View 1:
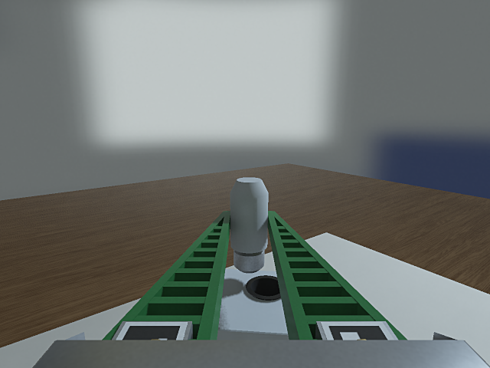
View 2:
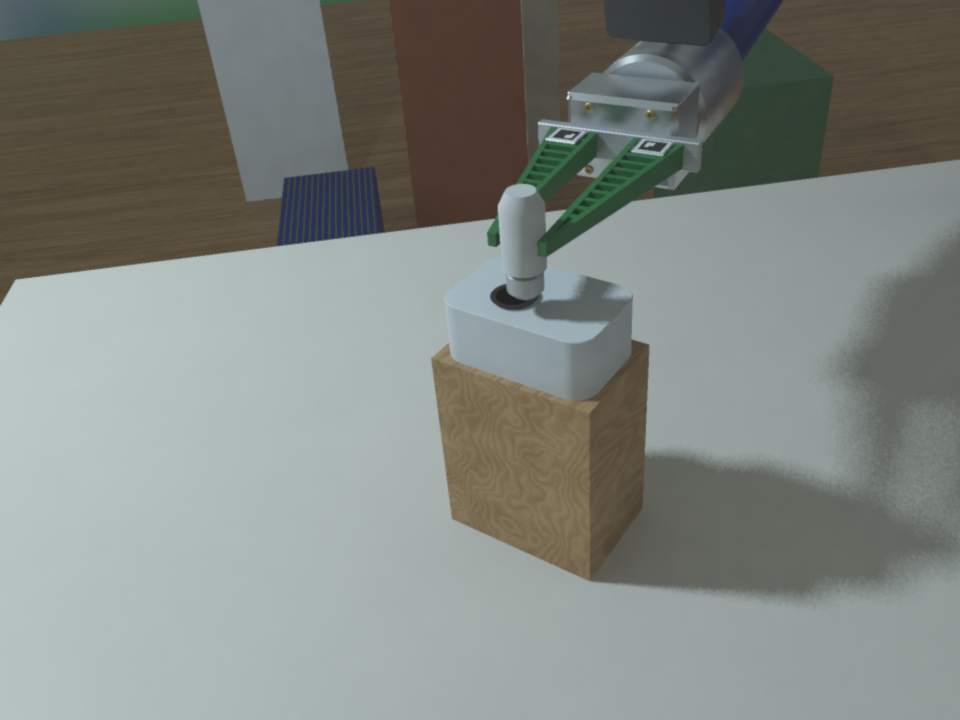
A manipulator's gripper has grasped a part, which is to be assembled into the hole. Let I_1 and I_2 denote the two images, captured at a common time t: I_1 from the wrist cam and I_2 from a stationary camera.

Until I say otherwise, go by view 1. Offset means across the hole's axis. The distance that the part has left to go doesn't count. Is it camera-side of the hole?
No.
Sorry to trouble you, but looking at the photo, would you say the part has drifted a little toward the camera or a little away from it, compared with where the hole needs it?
away
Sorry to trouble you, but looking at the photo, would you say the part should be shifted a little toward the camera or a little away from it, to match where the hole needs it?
toward
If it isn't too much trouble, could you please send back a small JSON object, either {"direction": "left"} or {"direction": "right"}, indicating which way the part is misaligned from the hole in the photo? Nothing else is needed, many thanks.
{"direction": "left"}
